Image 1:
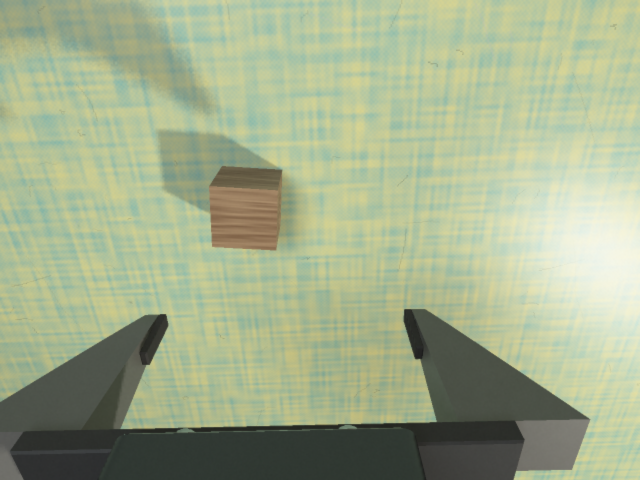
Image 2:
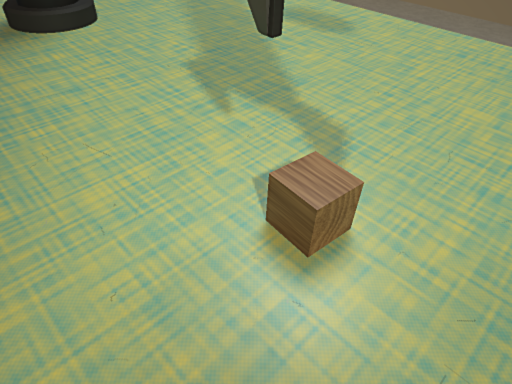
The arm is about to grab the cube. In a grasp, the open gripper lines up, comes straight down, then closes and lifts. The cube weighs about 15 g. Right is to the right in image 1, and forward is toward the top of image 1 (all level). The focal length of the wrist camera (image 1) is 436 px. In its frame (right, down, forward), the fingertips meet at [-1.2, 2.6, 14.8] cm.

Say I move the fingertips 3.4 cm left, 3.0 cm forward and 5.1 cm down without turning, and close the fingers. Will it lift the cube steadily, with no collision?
No.
